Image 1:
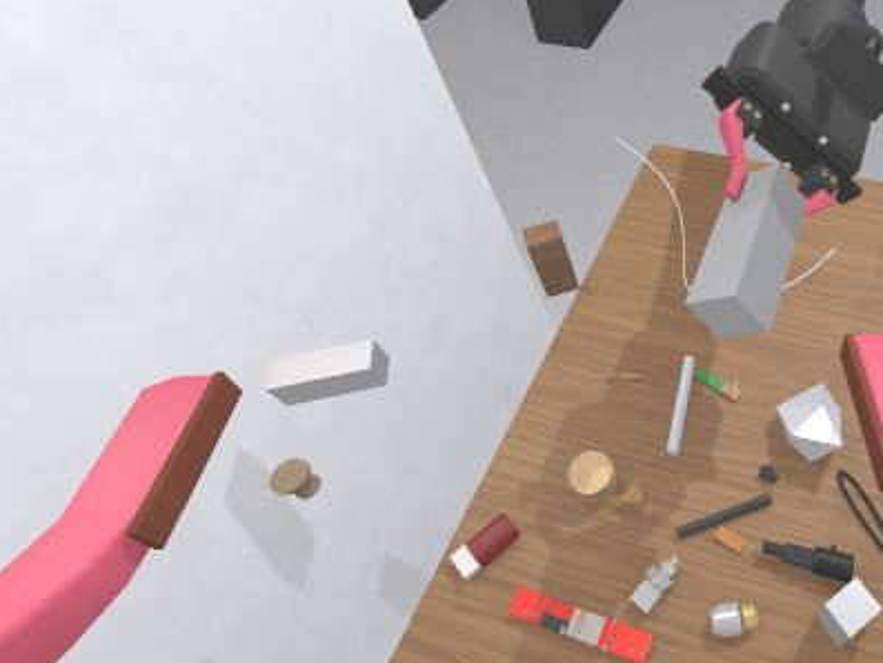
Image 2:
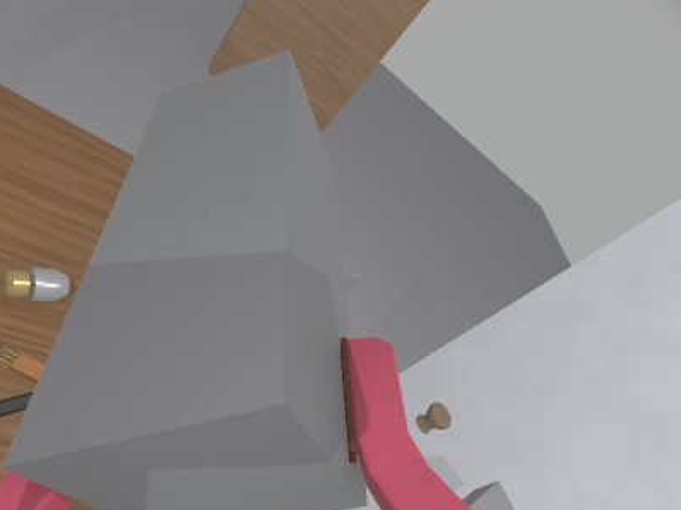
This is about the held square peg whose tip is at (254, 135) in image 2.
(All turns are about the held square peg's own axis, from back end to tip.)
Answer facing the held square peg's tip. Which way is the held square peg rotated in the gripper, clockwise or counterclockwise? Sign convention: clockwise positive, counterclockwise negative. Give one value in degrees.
16.6

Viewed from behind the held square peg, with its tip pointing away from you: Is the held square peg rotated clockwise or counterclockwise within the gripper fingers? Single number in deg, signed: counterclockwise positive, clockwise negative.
16.6
